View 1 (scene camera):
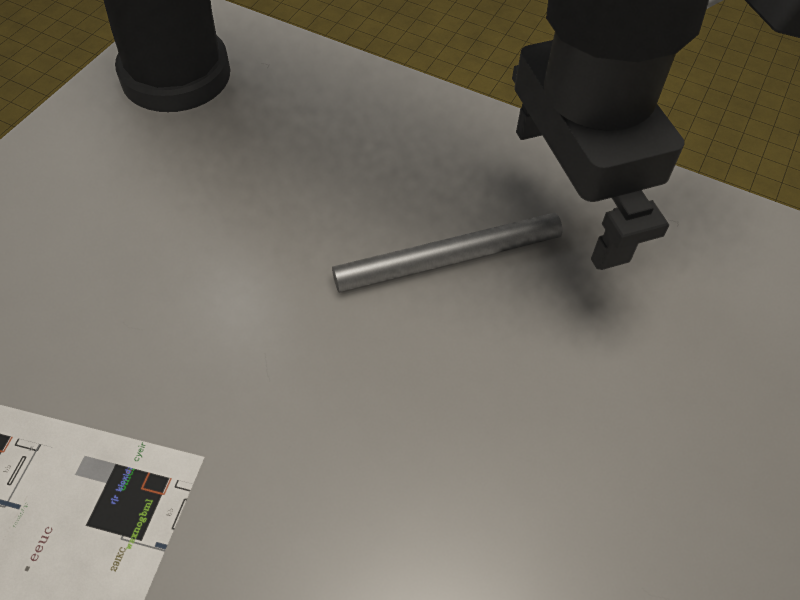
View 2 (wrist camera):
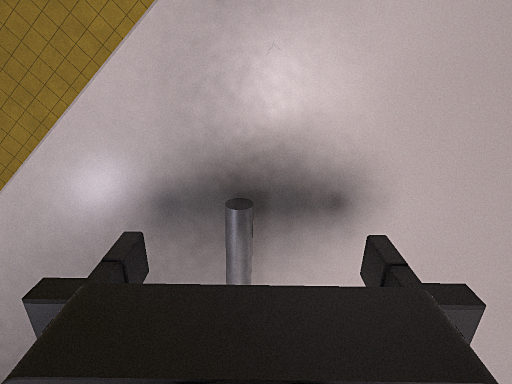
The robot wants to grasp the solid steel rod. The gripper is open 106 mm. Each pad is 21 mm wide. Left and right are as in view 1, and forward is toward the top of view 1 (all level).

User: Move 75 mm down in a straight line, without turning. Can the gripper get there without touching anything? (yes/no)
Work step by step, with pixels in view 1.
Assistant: Path of the gripper's tip: (570, 192) to (549, 260)
Height above the table: 56 mm to -19 mm
After 57 mm, a finger hits the table at (578, 319).
Answer: no
